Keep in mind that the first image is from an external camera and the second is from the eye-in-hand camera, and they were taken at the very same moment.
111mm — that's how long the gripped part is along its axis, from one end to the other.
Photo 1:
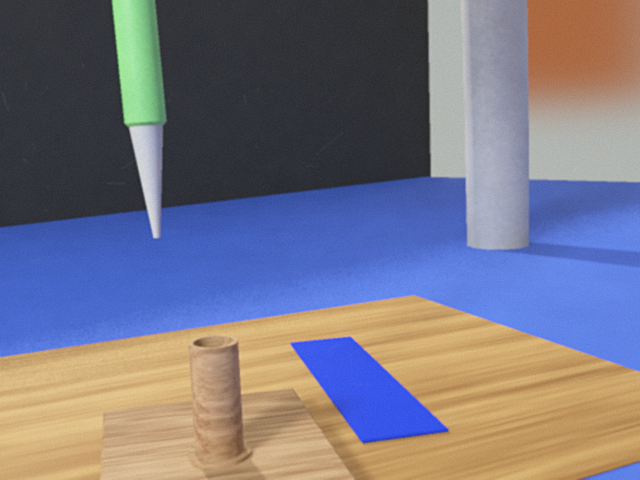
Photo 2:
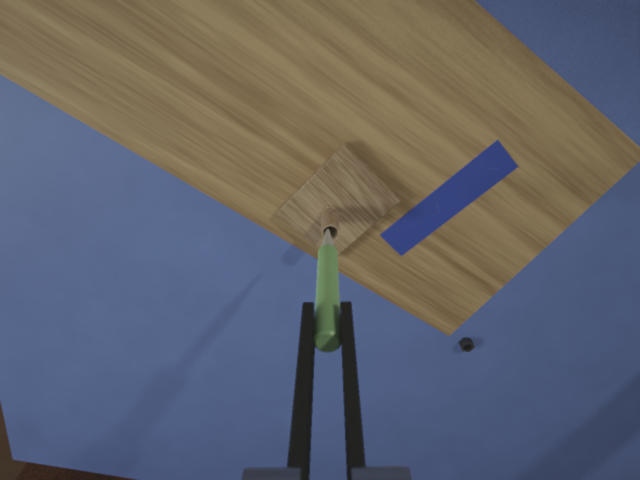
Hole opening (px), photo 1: (213, 341)
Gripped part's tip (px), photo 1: (157, 237)
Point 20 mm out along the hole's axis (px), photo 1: (209, 271)
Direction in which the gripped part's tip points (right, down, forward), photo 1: [0.07, 0.99, 0.12]
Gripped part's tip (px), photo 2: (327, 230)
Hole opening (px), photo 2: (330, 232)
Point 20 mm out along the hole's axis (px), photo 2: (330, 245)
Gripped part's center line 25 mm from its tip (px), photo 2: (327, 247)
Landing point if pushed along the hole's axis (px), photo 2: (327, 212)
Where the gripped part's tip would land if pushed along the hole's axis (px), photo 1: (163, 337)

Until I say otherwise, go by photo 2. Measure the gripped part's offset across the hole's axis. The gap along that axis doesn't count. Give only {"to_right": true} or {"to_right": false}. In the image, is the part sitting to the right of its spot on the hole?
{"to_right": false}

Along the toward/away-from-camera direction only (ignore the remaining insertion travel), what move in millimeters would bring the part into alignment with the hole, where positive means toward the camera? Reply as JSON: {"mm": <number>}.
{"mm": -16.5}

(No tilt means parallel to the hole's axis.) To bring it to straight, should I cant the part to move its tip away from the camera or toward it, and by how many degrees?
Tip toward the camera, 2°

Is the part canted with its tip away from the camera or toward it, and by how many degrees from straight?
Tip away from the camera, 2°
